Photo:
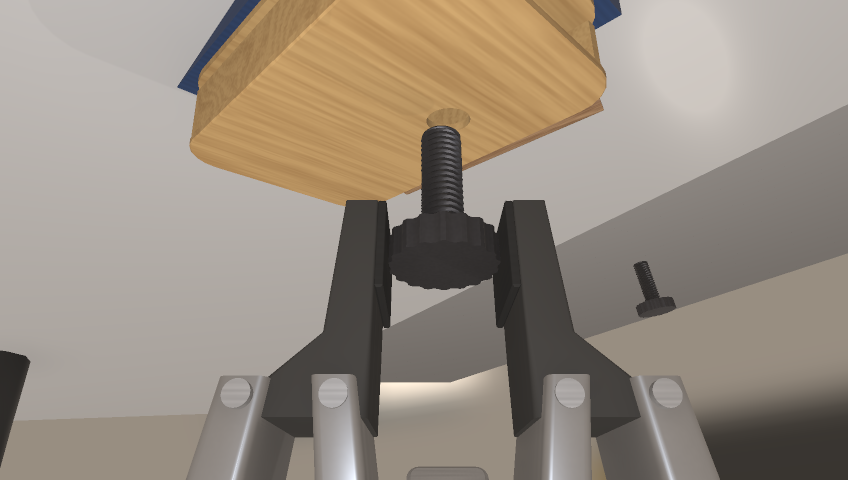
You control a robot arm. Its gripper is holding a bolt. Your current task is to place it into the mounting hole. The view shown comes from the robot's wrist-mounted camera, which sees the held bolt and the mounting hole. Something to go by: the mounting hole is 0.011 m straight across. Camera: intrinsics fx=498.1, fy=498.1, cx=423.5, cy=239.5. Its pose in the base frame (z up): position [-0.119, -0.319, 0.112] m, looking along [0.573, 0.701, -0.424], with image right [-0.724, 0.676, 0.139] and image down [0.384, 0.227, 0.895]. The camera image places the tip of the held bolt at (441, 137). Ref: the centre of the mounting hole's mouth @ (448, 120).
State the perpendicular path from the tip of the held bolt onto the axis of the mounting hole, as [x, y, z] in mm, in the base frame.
[-1.0, 1.9, 0.1]
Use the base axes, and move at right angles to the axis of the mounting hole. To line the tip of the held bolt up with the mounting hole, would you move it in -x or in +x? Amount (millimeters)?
-x, 1.0 mm
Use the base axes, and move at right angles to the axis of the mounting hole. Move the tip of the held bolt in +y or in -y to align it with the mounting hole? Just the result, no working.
+y
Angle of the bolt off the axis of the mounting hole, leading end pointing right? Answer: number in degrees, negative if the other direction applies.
+1
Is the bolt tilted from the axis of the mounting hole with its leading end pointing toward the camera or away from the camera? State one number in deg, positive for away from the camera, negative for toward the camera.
+10
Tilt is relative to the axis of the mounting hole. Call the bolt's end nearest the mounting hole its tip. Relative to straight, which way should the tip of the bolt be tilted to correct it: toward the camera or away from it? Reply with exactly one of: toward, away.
toward
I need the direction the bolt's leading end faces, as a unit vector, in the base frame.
[-0.06, 0.14, -0.99]
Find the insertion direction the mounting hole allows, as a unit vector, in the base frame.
[-0.16, -0.01, -0.99]
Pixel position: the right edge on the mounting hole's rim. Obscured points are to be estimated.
(470, 119)
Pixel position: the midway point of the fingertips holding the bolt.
(443, 229)
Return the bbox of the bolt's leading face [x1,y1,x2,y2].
[421, 124, 460, 150]
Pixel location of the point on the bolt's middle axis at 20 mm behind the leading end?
(442, 206)
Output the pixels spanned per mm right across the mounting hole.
4.0
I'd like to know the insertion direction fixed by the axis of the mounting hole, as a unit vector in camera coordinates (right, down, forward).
[-0.03, -0.95, 0.32]
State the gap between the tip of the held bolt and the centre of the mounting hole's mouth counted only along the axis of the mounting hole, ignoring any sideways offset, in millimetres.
5.3 mm
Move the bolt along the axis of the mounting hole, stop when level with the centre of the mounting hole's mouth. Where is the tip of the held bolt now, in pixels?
(440, 119)
